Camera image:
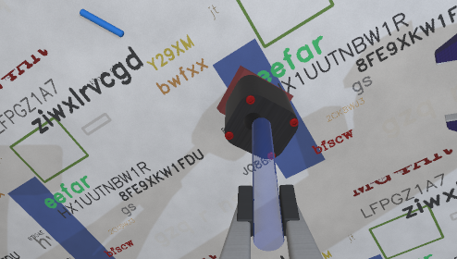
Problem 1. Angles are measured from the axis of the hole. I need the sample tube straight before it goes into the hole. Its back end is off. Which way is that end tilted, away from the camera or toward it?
Away from the camera.
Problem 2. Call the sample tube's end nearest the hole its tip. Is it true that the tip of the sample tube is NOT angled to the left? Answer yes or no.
yes
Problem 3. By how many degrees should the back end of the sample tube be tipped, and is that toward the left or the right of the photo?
3.5°, toward the right.
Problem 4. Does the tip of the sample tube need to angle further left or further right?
Further left
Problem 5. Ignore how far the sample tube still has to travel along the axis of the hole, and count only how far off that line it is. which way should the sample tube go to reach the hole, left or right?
left
